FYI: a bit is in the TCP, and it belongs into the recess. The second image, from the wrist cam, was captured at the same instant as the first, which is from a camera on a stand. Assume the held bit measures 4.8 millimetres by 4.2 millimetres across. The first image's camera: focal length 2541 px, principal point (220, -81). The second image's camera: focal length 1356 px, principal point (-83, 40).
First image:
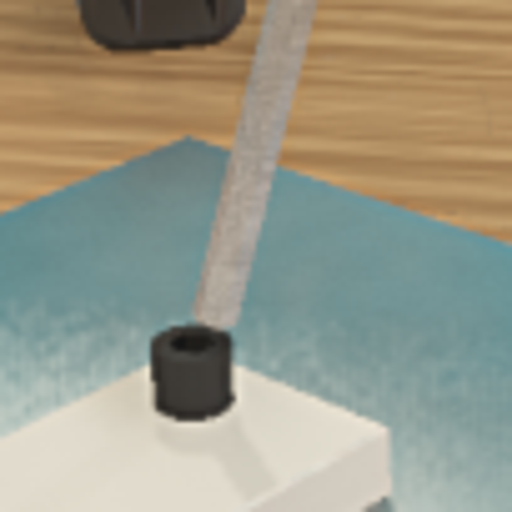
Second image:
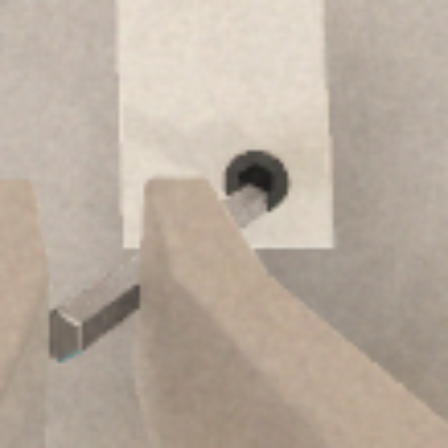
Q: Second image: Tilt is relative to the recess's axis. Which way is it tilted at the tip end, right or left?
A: right
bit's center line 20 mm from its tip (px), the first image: (255, 150)
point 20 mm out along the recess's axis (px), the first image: (184, 164)
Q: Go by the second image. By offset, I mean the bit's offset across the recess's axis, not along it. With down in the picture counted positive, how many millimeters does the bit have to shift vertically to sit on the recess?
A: -2.6 mm
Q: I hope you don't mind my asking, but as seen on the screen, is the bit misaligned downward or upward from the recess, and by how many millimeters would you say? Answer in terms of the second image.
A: Downward, 2.6 mm
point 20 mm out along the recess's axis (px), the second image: (253, 184)
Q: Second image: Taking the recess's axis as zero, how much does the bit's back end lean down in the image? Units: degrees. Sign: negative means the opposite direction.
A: 8
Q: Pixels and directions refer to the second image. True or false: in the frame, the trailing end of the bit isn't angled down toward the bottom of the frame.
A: False
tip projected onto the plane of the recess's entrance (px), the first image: (214, 336)
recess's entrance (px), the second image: (256, 181)
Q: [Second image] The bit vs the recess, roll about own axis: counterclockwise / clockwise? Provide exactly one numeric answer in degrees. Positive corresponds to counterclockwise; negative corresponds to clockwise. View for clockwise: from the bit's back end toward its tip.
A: 0
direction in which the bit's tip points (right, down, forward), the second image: [0.45, -0.06, 0.89]
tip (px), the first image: (213, 320)
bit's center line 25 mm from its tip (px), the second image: (201, 236)
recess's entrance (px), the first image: (191, 342)
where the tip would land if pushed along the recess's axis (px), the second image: (251, 201)
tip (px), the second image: (250, 201)
